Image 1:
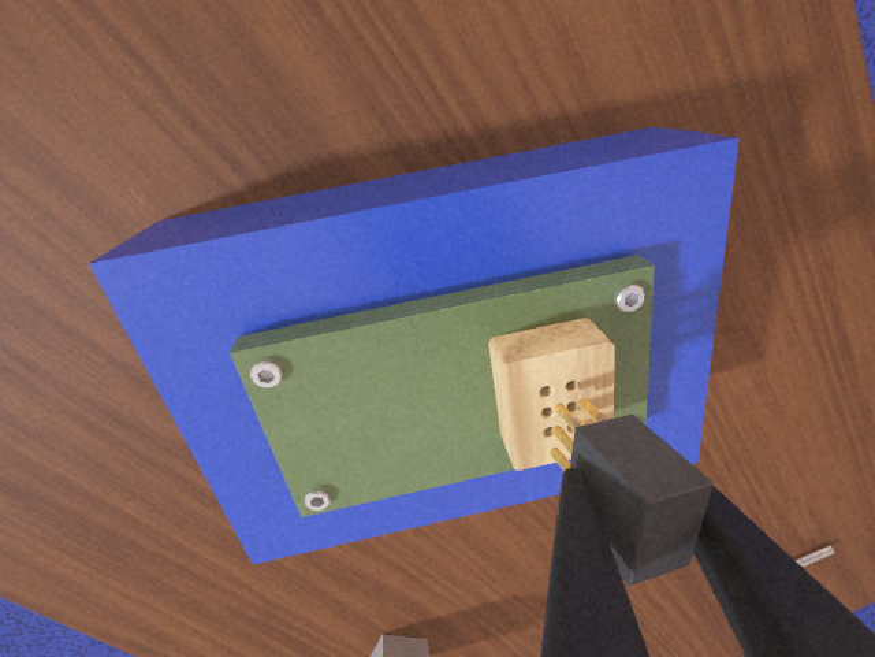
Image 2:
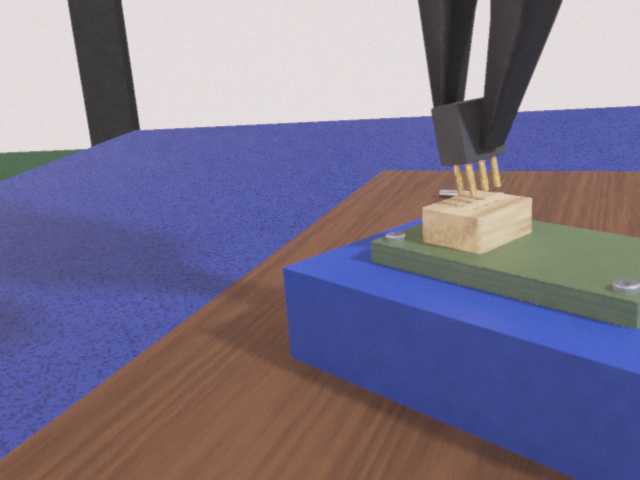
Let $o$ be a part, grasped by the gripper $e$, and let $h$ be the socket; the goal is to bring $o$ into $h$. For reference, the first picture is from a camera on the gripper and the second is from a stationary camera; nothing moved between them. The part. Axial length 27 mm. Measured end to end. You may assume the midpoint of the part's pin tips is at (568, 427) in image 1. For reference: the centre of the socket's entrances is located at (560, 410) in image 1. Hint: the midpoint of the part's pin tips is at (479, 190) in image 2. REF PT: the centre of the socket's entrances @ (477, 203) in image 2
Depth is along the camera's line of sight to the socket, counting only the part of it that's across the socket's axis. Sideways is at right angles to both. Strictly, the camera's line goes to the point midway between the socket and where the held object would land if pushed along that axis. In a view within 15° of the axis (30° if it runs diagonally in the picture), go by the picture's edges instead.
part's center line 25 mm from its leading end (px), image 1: (661, 527)
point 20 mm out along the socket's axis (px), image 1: (605, 486)
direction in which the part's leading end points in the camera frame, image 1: [-0.31, -0.39, 0.87]
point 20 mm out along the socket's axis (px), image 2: (476, 136)
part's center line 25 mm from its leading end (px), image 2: (464, 107)
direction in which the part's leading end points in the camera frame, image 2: [0.21, 0.96, 0.16]
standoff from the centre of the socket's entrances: 4 mm
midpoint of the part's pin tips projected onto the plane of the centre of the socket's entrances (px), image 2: (479, 202)
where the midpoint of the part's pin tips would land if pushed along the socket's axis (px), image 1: (561, 415)
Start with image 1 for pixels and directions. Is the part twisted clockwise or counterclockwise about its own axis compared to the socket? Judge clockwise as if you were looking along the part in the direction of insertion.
clockwise
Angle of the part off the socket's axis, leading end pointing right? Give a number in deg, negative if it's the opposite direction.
-10
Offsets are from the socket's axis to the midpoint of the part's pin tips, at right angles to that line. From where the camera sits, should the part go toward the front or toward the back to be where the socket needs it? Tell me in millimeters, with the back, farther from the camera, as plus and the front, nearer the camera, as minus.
-1 mm
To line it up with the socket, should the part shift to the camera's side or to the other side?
the camera's side
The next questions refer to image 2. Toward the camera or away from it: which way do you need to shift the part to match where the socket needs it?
Toward
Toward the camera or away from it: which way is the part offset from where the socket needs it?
Away
